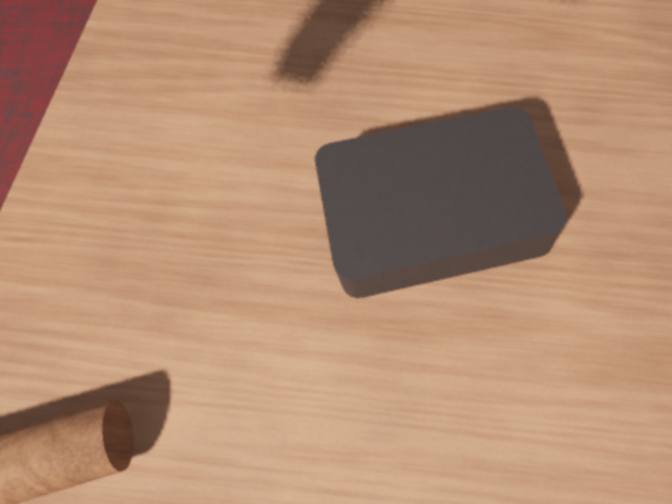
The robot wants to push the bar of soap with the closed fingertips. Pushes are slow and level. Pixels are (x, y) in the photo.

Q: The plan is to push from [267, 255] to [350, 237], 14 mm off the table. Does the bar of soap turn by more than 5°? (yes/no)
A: no
